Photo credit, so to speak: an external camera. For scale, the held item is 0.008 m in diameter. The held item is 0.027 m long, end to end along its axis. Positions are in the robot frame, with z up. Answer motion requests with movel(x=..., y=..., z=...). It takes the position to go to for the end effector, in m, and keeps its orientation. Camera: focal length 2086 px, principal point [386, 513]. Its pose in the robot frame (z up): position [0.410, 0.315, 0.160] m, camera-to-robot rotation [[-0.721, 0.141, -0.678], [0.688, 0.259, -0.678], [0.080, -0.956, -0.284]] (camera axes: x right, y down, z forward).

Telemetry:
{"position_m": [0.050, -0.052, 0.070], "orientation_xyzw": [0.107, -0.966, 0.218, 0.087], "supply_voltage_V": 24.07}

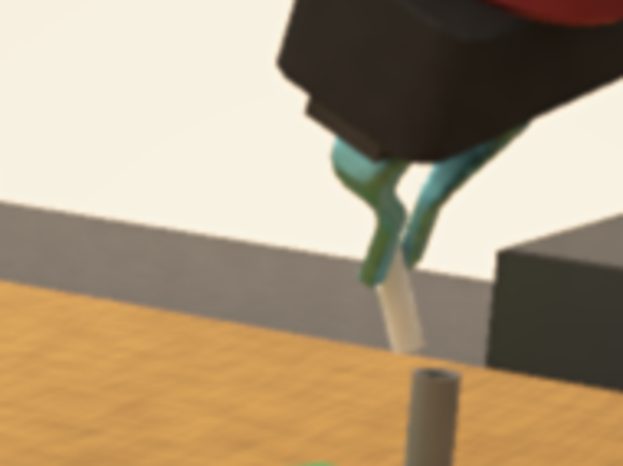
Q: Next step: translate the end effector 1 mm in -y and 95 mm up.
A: movel(x=0.050, y=-0.053, z=0.165)
